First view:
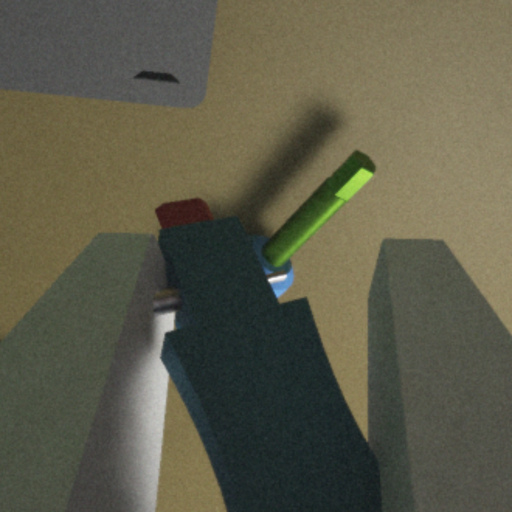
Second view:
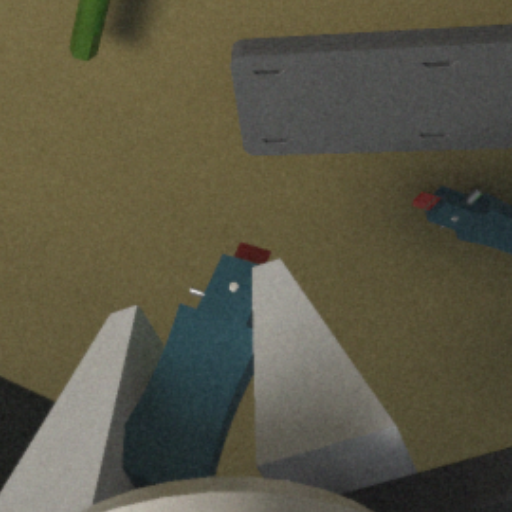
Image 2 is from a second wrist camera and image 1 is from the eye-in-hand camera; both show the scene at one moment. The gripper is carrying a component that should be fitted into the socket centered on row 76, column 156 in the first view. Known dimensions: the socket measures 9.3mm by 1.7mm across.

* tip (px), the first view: (180, 202)
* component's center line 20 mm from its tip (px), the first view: (233, 325)
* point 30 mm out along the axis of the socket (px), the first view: (154, 173)
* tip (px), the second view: (256, 247)
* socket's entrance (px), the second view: (268, 72)
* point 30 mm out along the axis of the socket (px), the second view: (268, 158)
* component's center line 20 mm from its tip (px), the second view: (222, 326)
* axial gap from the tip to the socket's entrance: 47.2 mm
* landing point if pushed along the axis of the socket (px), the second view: (259, 98)
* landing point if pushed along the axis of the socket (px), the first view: (177, 32)
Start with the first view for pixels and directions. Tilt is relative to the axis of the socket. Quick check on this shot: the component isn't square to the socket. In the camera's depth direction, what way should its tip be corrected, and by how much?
Away from the camera, 7°
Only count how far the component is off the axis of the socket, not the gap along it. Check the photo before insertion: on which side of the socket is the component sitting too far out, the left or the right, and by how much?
The right, 4.1 mm
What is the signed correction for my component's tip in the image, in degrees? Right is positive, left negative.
18°
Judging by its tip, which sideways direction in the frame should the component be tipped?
Right
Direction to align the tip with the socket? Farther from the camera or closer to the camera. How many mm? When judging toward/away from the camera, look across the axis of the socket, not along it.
9.4 mm farther
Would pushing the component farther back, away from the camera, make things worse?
No
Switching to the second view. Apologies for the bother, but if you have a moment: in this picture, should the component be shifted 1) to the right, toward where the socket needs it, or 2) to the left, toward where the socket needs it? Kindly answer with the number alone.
1
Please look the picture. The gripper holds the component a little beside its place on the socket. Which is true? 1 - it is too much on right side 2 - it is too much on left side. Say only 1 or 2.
2
